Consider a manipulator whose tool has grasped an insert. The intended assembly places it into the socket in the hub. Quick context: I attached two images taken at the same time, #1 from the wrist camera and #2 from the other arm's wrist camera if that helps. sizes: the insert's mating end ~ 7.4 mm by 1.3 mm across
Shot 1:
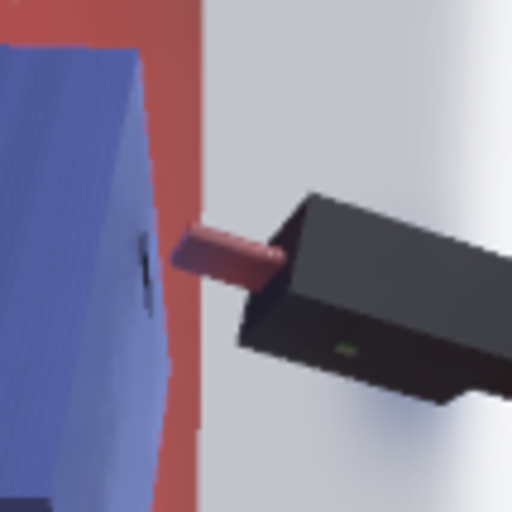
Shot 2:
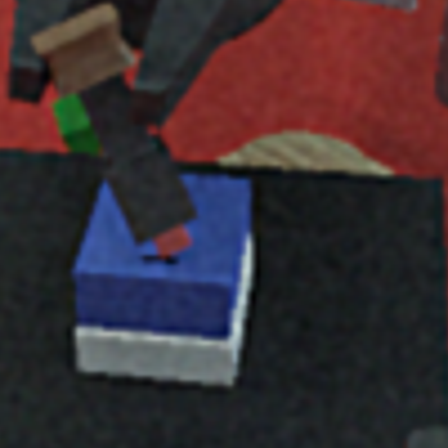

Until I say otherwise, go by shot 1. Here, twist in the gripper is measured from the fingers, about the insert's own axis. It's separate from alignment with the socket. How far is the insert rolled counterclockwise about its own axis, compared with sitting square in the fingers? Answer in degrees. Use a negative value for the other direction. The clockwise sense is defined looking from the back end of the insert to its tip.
24
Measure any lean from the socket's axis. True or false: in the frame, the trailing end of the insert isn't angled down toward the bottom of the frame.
False
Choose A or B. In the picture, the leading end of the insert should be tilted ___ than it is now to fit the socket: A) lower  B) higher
A
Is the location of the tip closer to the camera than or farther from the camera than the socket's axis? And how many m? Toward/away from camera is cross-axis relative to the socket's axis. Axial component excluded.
0.002 m closer
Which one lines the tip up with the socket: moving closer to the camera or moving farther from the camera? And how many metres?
0.002 m farther
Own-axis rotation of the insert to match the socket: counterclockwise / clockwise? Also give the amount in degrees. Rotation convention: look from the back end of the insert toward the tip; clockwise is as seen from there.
24° clockwise
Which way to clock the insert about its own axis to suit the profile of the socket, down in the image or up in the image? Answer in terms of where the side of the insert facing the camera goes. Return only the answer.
Up
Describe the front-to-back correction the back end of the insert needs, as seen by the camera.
Leaning toward the camera
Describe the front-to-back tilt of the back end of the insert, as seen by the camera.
Leaning away from the camera
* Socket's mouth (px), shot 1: (146, 276)
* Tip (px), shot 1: (179, 244)
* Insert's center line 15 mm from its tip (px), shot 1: (367, 302)
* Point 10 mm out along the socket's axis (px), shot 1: (279, 280)
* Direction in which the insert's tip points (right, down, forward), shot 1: [-0.93, -0.28, -0.25]
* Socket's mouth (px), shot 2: (160, 259)
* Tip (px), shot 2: (175, 250)
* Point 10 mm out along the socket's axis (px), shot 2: (158, 221)
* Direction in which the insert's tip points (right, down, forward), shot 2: [0.37, 0.83, 0.42]
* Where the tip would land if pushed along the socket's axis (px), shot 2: (176, 260)
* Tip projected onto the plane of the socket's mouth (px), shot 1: (142, 243)
